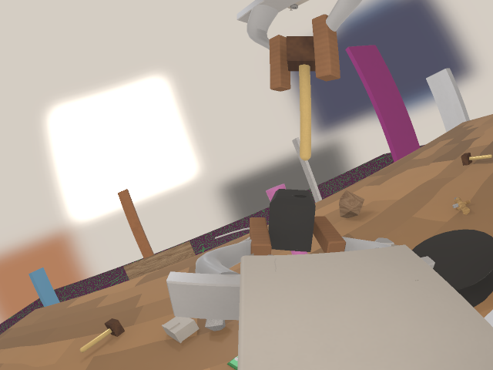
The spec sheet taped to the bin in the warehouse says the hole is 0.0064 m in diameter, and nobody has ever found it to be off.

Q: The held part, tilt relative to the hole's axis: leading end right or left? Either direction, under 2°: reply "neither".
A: neither
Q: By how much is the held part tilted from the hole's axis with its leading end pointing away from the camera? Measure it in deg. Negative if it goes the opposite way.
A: 0
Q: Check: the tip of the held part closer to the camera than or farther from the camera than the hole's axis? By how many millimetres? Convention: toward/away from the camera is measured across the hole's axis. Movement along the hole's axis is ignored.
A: Unclear from this view: somewhere between 4.0 mm closer and 7.0 mm farther. I'd look again from closer, or from another side.
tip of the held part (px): (305, 160)
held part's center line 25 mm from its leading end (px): (305, 109)
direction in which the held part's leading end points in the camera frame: [0.00, 0.99, 0.16]
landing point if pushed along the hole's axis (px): (303, 196)
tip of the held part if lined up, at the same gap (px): (302, 160)
